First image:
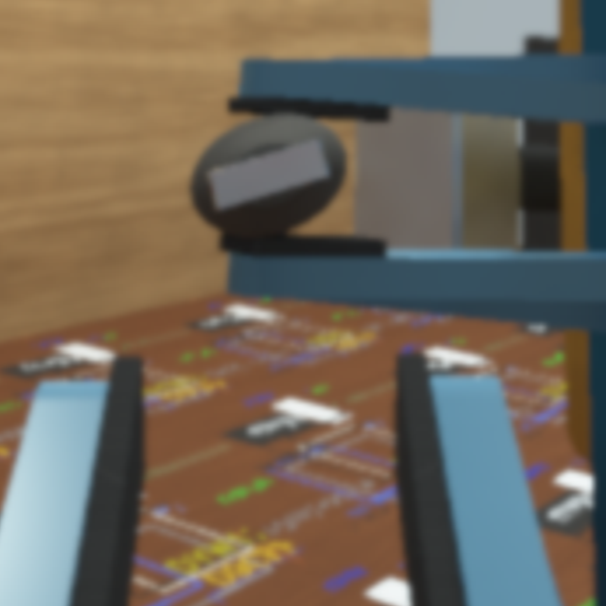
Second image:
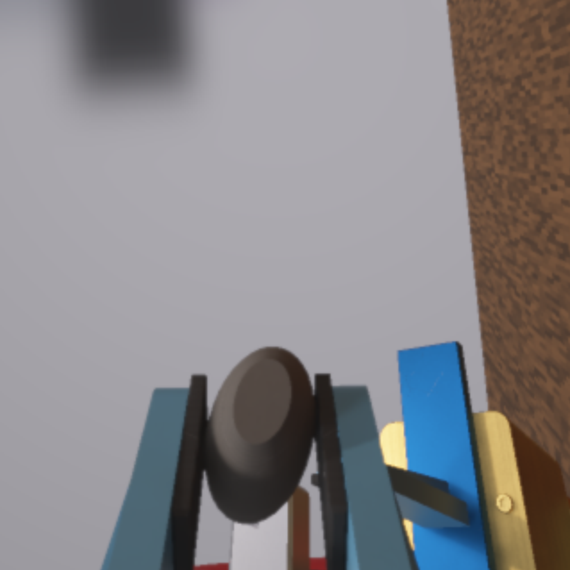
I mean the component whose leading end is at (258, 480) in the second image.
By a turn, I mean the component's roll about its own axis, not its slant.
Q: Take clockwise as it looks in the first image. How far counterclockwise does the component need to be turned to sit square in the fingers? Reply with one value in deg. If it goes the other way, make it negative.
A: -19
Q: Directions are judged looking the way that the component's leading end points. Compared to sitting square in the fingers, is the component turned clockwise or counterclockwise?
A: clockwise
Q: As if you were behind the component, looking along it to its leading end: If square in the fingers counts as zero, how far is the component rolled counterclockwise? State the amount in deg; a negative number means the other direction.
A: -19
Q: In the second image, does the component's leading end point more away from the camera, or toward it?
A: away
